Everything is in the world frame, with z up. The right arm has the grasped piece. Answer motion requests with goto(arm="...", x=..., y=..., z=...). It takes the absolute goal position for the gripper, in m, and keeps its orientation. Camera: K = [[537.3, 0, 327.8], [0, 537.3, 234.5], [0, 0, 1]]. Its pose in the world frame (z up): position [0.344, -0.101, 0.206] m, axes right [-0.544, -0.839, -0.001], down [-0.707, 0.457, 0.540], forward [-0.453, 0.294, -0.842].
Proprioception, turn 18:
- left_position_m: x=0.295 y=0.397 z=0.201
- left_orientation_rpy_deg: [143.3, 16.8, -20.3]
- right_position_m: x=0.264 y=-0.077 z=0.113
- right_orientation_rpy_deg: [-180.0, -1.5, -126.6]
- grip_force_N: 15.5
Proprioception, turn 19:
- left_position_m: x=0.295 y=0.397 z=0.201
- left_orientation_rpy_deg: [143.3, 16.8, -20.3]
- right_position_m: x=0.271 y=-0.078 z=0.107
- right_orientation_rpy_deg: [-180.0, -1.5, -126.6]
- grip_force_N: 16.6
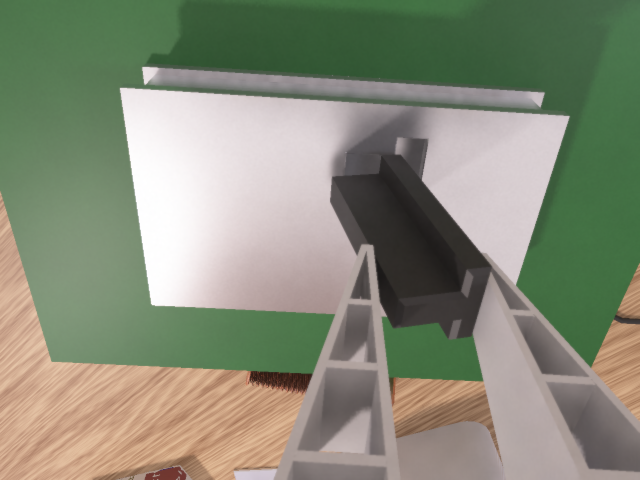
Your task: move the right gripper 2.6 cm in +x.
goto(arm="right", x=0.297, y=-0.078, z=0.107)
